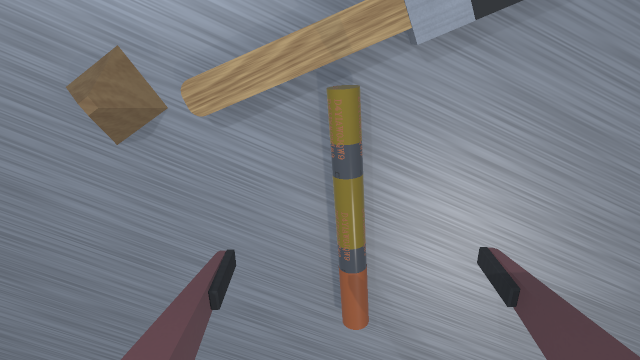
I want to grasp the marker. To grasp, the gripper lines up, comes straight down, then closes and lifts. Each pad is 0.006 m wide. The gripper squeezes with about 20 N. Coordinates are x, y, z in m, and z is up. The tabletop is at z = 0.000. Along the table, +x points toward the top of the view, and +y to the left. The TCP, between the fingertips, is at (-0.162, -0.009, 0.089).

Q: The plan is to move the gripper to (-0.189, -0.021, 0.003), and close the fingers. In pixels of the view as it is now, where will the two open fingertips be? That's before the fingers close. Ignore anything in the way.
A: (296, 210) and (430, 209)

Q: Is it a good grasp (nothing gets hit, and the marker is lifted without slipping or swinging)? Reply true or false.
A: true

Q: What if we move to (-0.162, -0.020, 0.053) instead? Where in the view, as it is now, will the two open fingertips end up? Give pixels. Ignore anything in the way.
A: (283, 206) and (468, 204)

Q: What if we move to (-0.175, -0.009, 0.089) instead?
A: (239, 291) and (471, 289)

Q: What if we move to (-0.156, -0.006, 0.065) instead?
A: (241, 204) and (446, 202)

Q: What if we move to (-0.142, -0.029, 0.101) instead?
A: (299, 214) and (590, 211)

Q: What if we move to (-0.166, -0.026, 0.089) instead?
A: (292, 266) and (531, 264)

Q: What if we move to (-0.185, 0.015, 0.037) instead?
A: (214, 235) and (374, 233)

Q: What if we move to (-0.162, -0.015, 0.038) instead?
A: (275, 192) and (445, 190)
